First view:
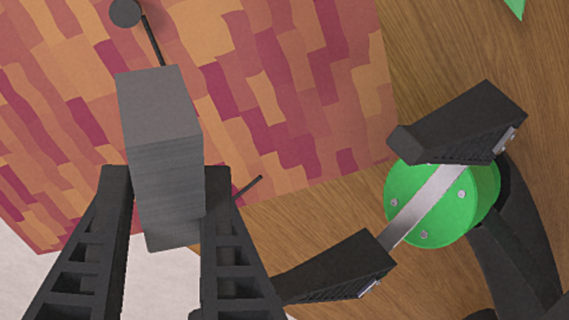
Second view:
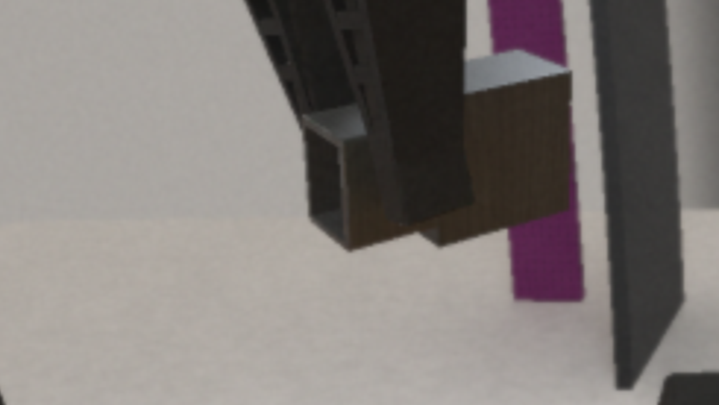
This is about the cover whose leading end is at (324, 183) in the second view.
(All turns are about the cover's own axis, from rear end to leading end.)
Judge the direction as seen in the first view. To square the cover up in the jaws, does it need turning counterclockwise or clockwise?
clockwise
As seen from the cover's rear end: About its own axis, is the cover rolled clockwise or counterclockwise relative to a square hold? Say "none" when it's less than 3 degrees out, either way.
counterclockwise
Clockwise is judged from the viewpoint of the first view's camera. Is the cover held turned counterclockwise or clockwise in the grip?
counterclockwise
